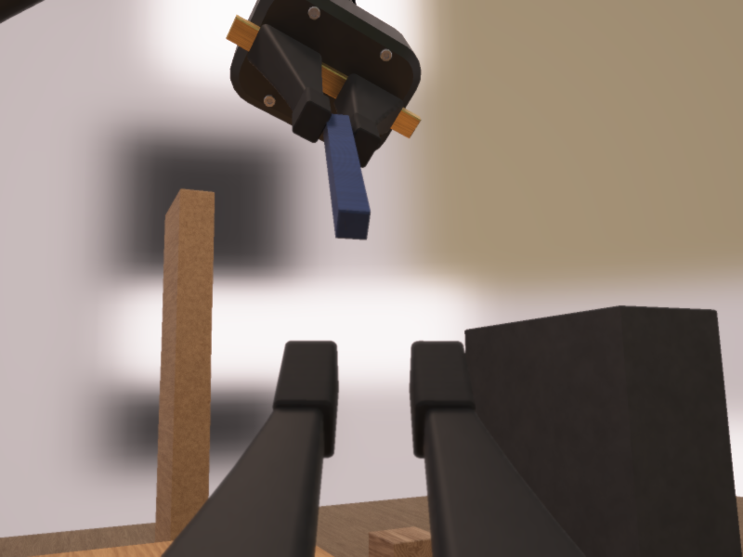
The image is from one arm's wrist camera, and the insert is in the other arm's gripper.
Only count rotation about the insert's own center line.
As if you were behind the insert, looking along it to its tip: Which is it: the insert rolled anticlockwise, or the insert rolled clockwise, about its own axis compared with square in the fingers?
clockwise
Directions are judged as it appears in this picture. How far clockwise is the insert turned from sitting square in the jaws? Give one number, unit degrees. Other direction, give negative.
-23.1
